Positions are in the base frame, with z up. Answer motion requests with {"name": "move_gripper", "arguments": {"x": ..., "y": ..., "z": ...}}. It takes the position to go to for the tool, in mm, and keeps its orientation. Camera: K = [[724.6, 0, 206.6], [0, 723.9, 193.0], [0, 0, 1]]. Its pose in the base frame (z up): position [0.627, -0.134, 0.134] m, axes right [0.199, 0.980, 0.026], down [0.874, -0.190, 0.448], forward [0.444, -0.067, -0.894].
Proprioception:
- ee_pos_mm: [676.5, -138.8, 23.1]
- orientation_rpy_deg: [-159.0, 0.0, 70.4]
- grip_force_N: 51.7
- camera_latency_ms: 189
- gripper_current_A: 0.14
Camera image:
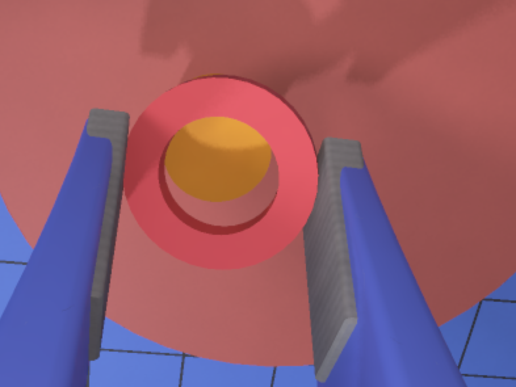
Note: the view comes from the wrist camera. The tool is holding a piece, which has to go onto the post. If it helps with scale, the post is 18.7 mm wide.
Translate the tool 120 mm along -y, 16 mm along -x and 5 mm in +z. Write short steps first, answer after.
Now at [676.5, -138.8, 23.1]
Move by [-16.0, -120.0, 5.0]
x: 676.5 - 16.0 = 660.5
y: -138.8 - 120.0 = -258.8
z: 23.1 + 5.0 = 28.1
Answer: {"name": "move_gripper", "arguments": {"x": 660.5, "y": -258.8, "z": 28.1}}

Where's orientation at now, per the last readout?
[-159.0, 0.0, 70.4]
